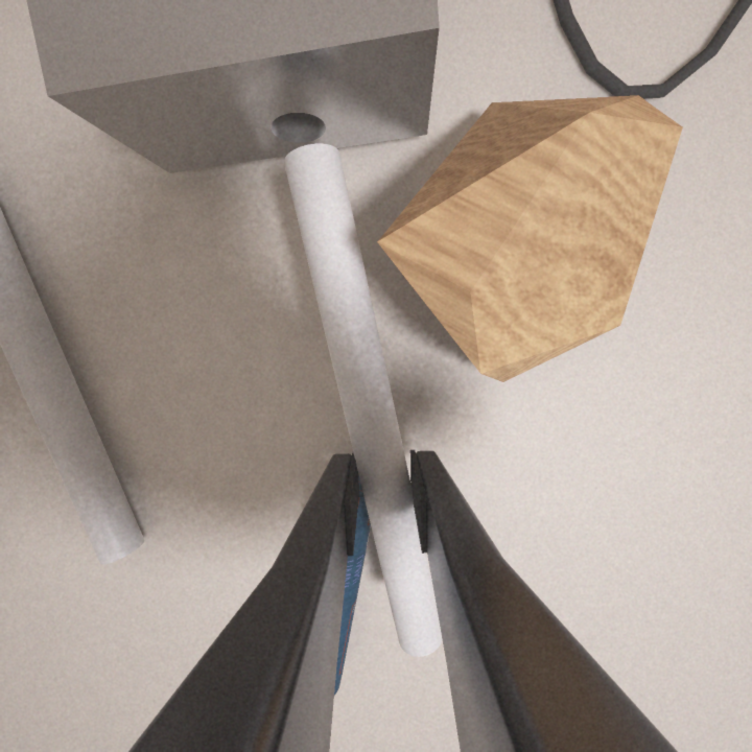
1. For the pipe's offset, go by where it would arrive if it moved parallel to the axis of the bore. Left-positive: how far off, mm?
-2.3 mm
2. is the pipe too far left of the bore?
no
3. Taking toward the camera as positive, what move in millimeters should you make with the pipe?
-7.6 mm
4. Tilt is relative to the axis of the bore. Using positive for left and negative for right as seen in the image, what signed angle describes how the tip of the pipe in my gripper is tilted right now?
6°
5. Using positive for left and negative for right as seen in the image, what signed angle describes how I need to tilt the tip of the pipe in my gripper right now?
-6°
